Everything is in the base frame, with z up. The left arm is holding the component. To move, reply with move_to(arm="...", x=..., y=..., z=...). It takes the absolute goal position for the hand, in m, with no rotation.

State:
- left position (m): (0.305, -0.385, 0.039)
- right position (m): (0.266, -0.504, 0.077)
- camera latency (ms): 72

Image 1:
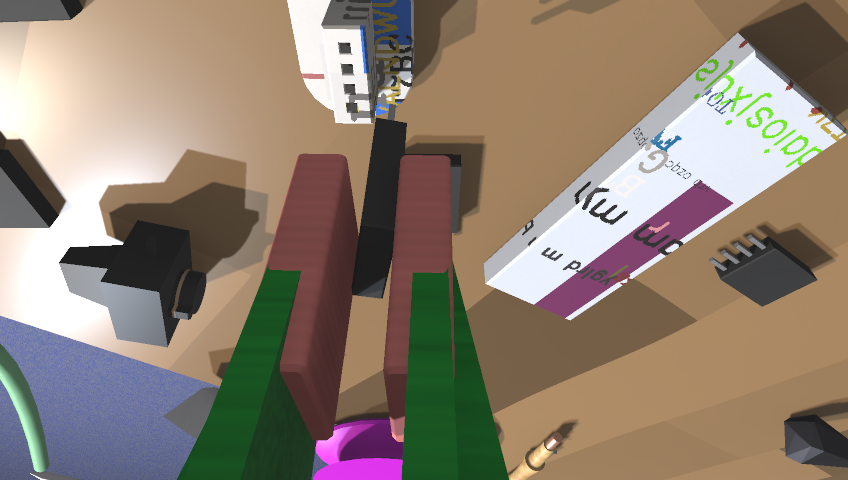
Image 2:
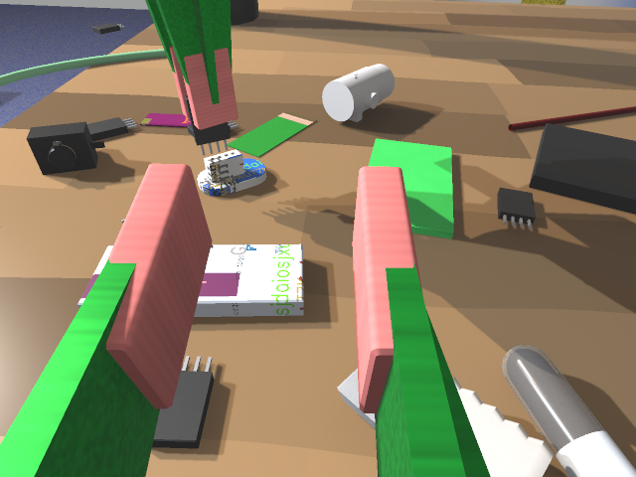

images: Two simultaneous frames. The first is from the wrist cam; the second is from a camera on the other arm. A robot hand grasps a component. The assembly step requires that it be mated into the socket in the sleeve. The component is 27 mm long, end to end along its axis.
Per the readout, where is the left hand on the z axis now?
0.039 m
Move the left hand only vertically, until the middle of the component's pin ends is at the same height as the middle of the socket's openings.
move_to(arm="left", x=0.305, y=-0.385, z=0.032)
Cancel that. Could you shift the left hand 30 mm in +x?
move_to(arm="left", x=0.335, y=-0.385, z=0.039)
